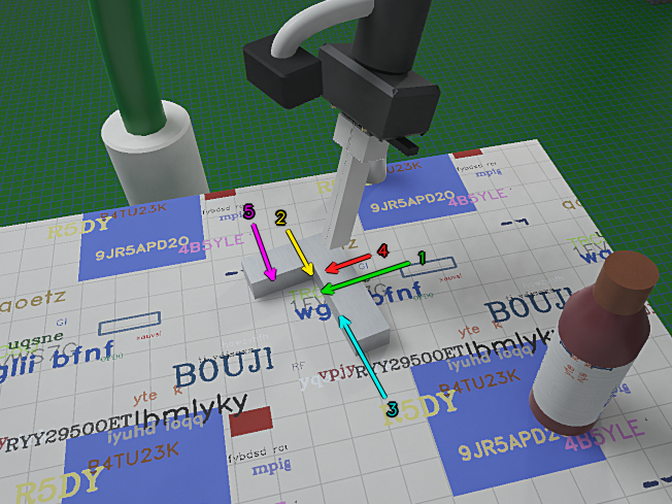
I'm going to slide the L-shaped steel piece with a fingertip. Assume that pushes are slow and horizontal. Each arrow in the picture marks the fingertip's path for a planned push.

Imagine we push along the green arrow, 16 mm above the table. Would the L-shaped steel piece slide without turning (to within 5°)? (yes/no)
no
